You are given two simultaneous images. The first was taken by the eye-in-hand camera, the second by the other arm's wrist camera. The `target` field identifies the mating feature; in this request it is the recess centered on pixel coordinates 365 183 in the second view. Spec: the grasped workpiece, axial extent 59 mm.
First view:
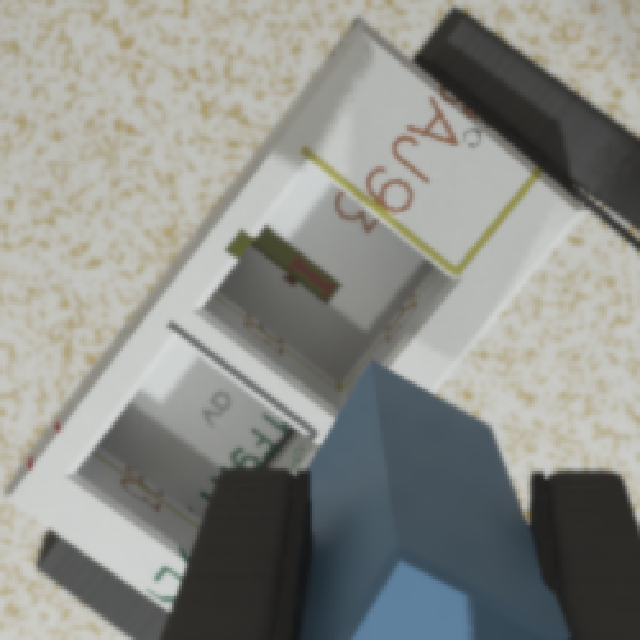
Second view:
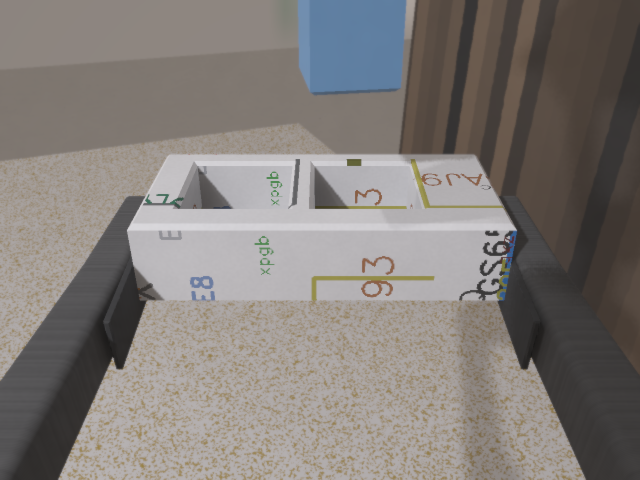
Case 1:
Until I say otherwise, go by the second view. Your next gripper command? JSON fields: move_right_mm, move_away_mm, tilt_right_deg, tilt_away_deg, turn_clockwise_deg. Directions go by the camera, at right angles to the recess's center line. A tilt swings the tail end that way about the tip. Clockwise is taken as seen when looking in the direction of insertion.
{"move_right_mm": 4.0, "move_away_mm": 13.4, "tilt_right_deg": 0, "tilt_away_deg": 0, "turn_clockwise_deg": 9}
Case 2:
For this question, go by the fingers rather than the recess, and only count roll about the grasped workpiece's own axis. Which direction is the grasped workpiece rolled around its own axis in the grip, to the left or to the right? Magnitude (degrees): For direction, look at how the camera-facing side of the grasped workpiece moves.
Left, 30°
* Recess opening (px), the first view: [326, 294]
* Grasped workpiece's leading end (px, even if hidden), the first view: [396, 448]
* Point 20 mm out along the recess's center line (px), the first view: [327, 329]
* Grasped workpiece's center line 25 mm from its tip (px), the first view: [408, 525]
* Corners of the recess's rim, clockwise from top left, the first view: [310, 165], [452, 279], [341, 415], [201, 308]
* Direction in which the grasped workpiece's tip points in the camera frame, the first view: [-0.04, -0.34, 0.94]
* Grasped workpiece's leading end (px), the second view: [347, 81]
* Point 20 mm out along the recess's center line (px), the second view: [368, 91]
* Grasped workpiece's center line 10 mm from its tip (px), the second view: [348, 21]
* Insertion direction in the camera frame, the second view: [0.00, 0.86, 0.50]
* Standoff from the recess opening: 25.8 mm
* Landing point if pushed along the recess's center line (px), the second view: [344, 212]
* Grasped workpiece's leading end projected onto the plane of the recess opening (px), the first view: [386, 389]
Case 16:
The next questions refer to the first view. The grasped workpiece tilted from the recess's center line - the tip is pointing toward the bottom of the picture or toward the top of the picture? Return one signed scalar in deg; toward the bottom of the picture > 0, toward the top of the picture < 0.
0
